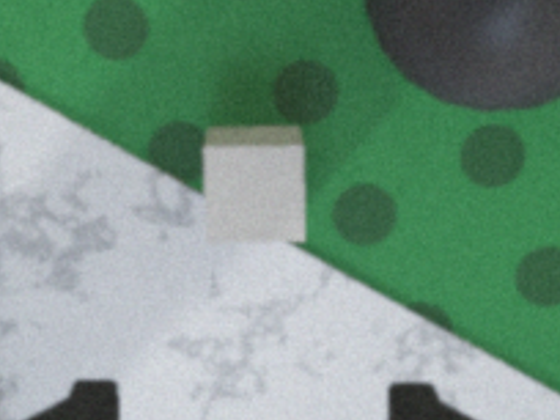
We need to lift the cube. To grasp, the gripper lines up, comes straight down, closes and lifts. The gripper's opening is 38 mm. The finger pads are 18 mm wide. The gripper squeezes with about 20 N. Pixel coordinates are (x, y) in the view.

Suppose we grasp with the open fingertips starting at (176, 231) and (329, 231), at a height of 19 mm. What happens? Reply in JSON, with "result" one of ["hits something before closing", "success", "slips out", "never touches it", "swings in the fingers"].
{"result": "success"}
